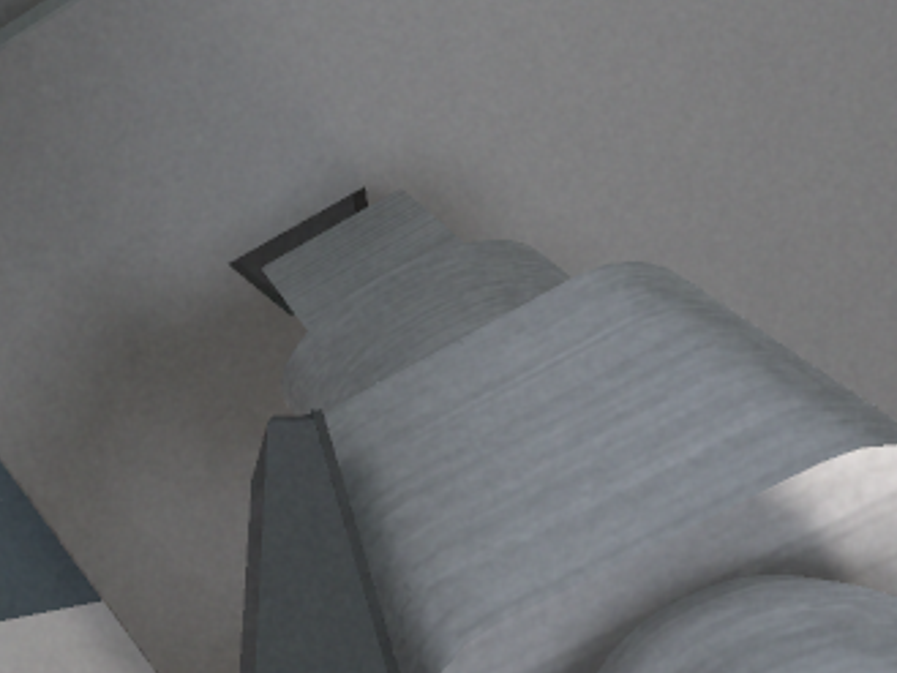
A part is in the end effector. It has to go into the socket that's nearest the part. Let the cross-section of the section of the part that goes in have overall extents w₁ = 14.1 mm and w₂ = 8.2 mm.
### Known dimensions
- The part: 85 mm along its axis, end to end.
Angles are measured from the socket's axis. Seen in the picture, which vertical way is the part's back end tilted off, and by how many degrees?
Up, 3°

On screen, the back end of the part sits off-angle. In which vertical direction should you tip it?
Down

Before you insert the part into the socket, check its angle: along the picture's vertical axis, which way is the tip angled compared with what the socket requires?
Down

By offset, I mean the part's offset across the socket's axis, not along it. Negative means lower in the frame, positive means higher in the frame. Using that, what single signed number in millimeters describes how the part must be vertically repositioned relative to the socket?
-1.6 mm

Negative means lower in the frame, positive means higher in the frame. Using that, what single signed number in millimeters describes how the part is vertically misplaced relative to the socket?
+1.6 mm

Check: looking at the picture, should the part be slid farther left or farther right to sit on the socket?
Farther left
